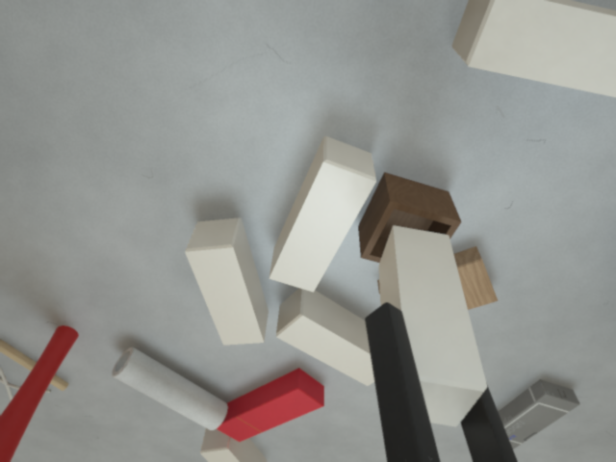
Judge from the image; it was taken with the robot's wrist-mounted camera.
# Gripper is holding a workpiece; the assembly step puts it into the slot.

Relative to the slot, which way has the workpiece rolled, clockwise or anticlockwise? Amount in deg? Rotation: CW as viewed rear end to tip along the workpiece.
Anticlockwise, 9°
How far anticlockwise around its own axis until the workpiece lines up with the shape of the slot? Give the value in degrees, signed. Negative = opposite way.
-9
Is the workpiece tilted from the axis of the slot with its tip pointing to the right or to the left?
Right
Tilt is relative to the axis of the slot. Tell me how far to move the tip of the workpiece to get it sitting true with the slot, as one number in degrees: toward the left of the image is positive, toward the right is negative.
3°
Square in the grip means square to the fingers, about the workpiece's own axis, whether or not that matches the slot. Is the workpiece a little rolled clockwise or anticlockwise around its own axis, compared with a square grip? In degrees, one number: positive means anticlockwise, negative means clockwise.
+31
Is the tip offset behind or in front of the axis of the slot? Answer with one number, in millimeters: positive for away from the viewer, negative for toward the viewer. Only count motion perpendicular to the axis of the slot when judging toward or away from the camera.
-0.9
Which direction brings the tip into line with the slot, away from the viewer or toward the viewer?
Away
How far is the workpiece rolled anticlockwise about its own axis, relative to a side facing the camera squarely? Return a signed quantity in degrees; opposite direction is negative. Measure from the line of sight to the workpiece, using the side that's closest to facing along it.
-23
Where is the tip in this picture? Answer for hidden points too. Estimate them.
(412, 249)
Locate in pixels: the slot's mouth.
(409, 240)
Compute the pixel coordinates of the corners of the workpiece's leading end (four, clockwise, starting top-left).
(394, 226), (445, 235), (428, 271), (381, 263)
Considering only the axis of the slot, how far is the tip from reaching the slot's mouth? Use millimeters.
7.0 mm
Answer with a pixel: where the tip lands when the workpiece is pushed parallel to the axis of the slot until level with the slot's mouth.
(409, 238)
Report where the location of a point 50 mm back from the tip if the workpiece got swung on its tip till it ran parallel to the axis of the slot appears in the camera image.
(436, 351)
